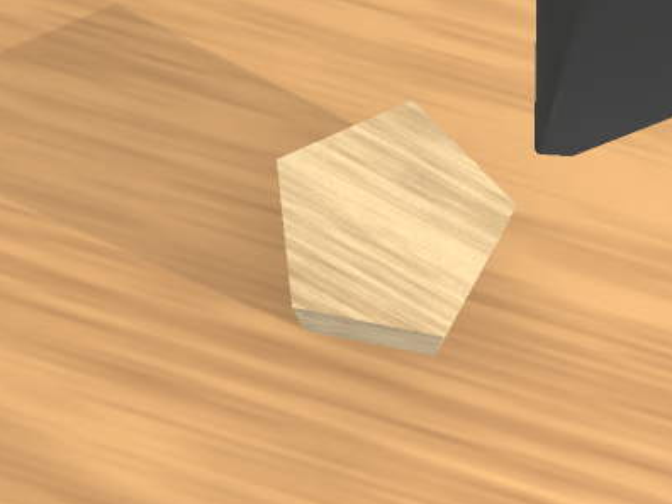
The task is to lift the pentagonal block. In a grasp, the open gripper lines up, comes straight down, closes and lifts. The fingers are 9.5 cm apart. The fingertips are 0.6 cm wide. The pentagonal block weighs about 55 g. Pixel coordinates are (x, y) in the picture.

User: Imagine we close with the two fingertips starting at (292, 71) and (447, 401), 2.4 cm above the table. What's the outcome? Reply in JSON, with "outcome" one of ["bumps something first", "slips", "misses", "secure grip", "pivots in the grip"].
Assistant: {"outcome": "secure grip"}
